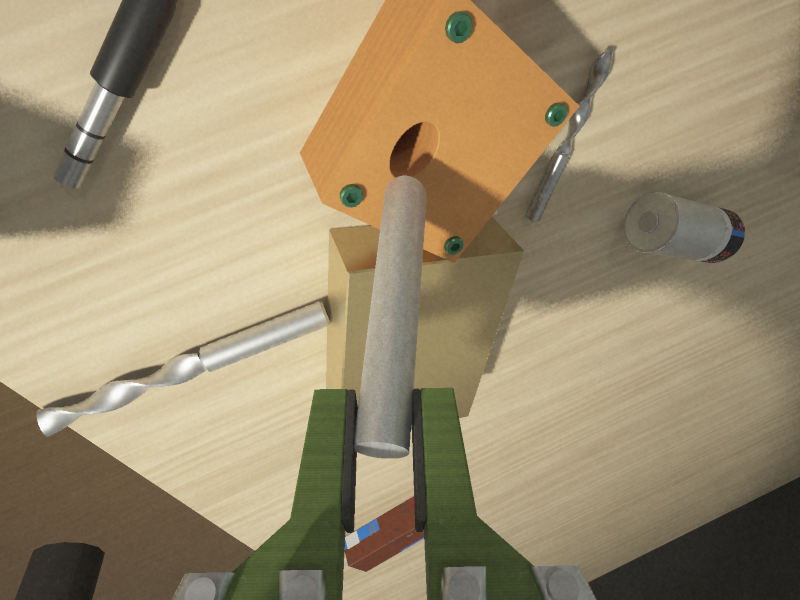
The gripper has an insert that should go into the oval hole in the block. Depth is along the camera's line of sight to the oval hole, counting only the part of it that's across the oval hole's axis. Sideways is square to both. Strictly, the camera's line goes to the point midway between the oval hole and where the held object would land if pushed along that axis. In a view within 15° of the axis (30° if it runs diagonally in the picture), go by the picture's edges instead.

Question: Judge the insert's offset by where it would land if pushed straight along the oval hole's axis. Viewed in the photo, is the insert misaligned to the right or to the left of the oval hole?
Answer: Left
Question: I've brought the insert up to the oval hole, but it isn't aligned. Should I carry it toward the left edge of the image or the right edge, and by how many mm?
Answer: The right edge, 8.9 mm
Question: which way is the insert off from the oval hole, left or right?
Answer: left
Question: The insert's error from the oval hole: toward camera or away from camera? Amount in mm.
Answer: Away from camera, 4.8 mm.
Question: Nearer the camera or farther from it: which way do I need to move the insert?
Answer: Nearer the camera.
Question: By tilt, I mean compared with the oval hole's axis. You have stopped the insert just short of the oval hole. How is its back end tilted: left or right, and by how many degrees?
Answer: Left, 30°
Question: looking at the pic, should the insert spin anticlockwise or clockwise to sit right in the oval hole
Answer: clockwise
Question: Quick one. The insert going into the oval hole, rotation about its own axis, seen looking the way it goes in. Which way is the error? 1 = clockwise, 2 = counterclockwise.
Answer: 2
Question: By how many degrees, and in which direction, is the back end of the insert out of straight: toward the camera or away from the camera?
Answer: 3°, away from the camera
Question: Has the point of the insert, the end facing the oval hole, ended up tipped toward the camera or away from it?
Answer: Toward the camera
